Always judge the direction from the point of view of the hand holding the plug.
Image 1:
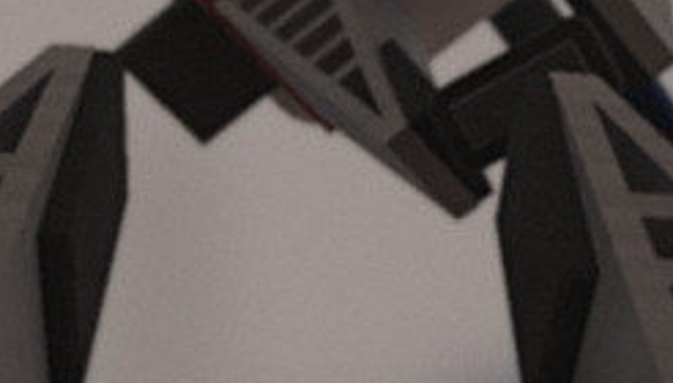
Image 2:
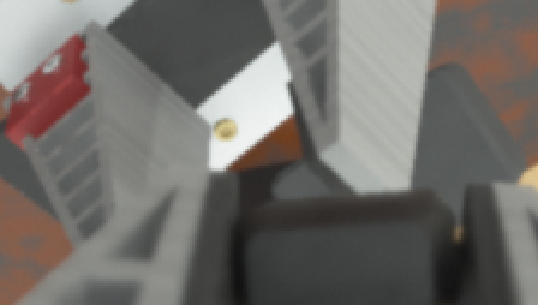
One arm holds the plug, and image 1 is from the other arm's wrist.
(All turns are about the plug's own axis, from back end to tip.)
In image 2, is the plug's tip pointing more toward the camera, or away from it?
Away
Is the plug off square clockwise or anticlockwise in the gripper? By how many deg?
Anticlockwise, 7.9°
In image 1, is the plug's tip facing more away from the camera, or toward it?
Toward
